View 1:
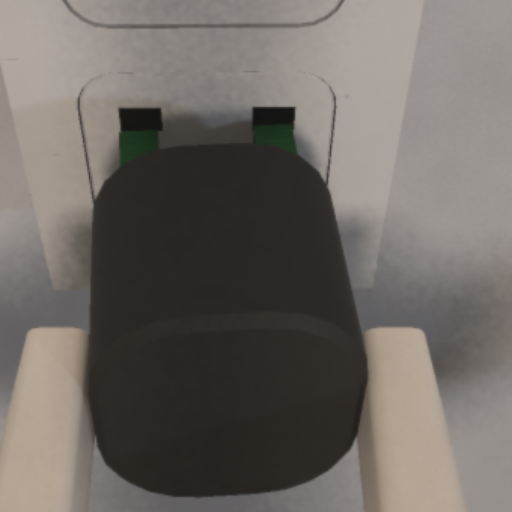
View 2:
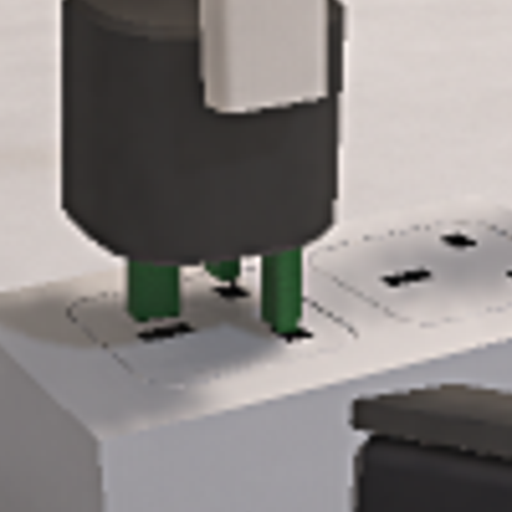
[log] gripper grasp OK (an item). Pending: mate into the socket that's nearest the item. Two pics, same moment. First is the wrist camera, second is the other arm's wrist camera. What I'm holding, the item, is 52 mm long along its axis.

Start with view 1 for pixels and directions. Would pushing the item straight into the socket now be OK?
No. Tilt the item's rear end 4° left and 3° away from the camera, pivoting on its tip. Move the item 2 mm toward the camera. Then guide it straight in.
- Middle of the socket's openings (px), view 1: [208, 164]
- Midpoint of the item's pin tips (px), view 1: [206, 182]
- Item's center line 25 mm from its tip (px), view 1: [216, 283]
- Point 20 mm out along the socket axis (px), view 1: [207, 246]
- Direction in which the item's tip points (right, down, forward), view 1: [-0.07, -0.78, 0.62]
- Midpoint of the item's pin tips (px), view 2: [196, 309]
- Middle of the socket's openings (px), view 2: [207, 323]
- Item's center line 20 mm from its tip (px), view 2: [198, 192]
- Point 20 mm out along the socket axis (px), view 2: [200, 205]
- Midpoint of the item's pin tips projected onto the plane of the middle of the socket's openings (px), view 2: [197, 324]
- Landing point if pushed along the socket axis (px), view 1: [207, 171]

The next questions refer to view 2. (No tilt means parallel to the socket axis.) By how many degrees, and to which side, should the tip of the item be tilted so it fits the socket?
4° to the right

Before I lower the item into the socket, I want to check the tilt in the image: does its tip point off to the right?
No
